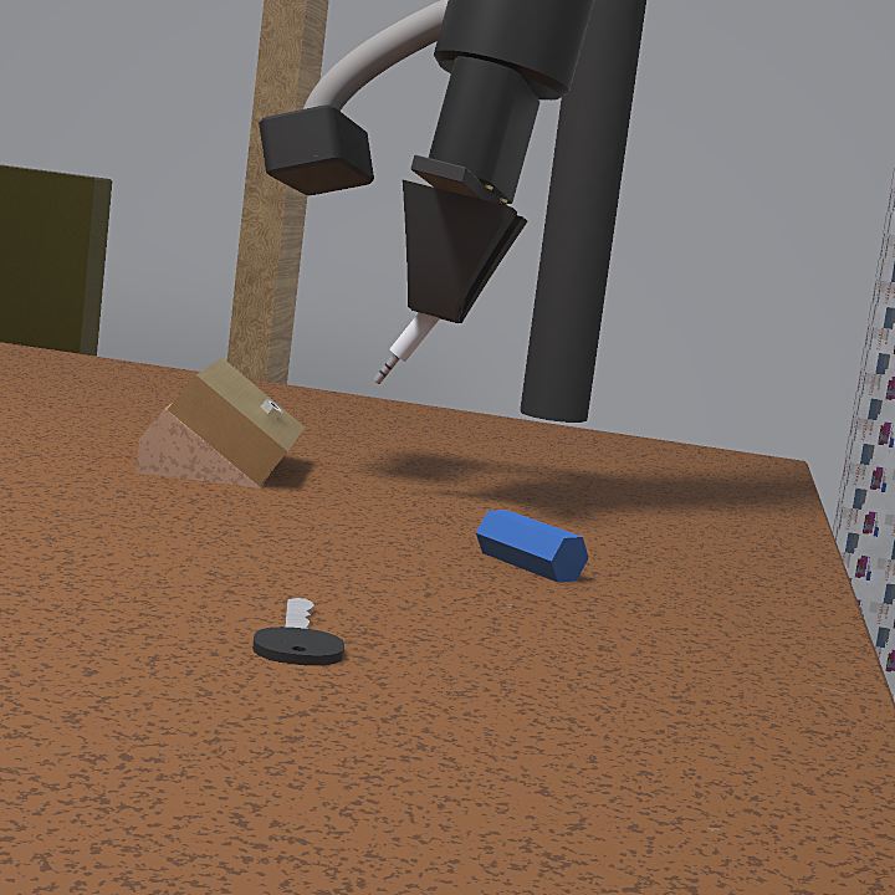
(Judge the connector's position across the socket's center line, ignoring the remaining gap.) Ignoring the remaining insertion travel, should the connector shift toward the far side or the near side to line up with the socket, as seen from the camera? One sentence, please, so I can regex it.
It should shift toward the far side.

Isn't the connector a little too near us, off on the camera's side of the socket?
Yes

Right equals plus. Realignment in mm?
-25.6 mm

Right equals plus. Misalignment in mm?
25.6 mm

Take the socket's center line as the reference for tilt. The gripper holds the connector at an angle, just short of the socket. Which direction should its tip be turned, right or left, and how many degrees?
Left, 2 degrees
